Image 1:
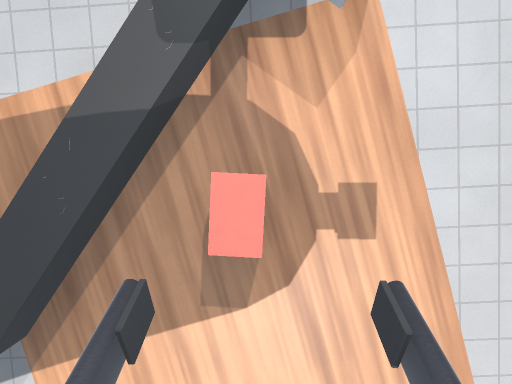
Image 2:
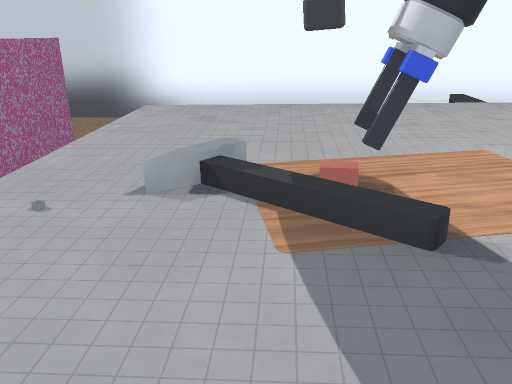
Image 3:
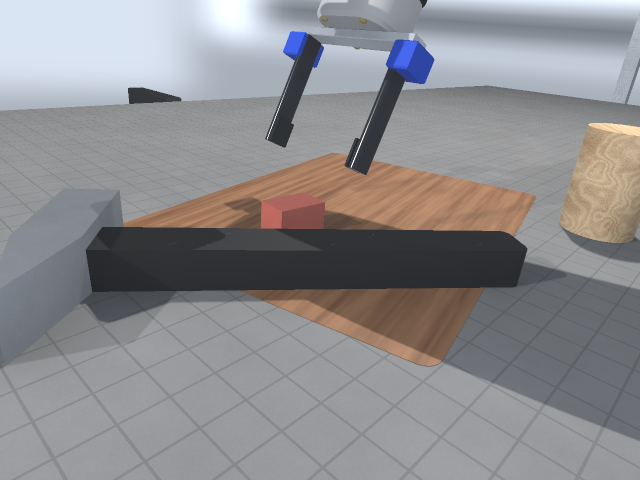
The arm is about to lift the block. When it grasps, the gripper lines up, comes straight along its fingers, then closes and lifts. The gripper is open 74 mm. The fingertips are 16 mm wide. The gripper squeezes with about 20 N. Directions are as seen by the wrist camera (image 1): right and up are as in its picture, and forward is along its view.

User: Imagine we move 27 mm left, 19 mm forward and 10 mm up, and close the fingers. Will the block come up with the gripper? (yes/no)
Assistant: no

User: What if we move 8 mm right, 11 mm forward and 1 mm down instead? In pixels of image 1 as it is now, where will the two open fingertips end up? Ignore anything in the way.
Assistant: [182, 287] and [381, 288]
